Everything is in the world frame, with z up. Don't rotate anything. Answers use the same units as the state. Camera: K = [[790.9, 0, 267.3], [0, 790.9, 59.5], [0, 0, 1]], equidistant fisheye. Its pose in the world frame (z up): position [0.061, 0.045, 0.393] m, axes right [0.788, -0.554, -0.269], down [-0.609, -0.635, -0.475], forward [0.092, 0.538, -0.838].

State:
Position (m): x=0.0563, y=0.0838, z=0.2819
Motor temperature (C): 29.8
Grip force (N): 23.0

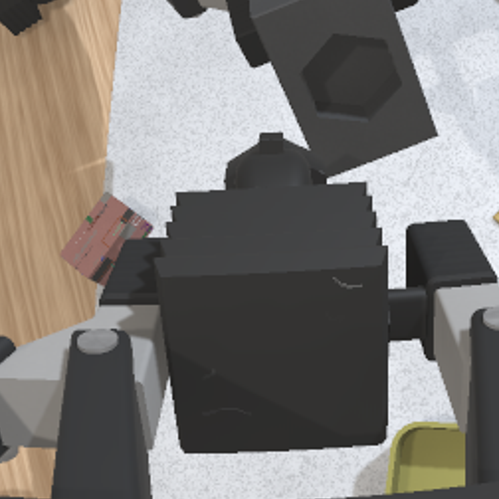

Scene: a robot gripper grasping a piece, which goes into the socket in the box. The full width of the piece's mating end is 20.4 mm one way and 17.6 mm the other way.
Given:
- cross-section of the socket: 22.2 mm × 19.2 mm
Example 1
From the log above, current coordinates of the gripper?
x=0.0563, y=0.0838, z=0.2819
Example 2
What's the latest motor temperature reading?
29.8 C
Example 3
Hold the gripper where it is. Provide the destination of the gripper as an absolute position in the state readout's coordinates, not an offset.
x=0.0563, y=0.0838, z=0.2819
